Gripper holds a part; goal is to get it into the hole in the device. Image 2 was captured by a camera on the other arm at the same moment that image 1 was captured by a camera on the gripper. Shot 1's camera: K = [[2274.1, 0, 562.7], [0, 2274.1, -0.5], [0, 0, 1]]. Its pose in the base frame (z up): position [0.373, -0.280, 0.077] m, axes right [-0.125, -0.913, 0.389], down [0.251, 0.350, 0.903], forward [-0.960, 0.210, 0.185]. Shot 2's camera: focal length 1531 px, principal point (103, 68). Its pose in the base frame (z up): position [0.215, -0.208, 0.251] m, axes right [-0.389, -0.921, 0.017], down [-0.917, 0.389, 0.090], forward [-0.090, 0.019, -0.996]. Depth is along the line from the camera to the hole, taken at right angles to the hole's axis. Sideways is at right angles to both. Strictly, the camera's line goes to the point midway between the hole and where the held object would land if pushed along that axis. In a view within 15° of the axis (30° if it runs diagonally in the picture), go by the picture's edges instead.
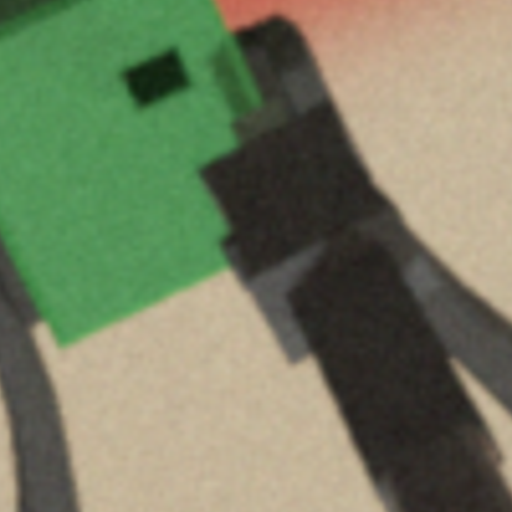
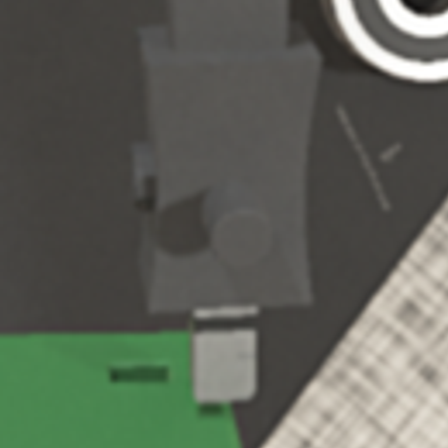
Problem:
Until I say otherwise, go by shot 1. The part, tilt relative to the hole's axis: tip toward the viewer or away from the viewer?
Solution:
toward

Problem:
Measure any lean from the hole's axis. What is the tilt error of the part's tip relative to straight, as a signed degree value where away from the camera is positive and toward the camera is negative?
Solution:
-9.1°

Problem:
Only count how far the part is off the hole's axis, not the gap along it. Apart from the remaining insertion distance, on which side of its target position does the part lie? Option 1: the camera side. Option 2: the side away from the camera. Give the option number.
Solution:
2

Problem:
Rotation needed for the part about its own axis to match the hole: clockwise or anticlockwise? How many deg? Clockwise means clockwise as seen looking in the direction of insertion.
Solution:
3.3 degrees clockwise
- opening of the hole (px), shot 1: (156, 78)
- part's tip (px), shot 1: (259, 122)
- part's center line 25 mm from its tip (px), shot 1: (319, 239)
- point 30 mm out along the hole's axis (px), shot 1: (197, 166)
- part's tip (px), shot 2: (221, 391)
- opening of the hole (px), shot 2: (140, 372)
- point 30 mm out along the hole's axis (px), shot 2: (139, 64)
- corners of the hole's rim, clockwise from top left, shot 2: (110, 363), (168, 363), (171, 380), (111, 381)
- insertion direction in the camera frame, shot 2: [0.01, 0.98, 0.21]
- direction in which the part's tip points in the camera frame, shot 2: [0.02, 0.93, 0.37]
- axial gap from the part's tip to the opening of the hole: 1 mm
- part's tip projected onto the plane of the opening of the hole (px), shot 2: (221, 406)
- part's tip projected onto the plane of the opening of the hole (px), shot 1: (257, 118)
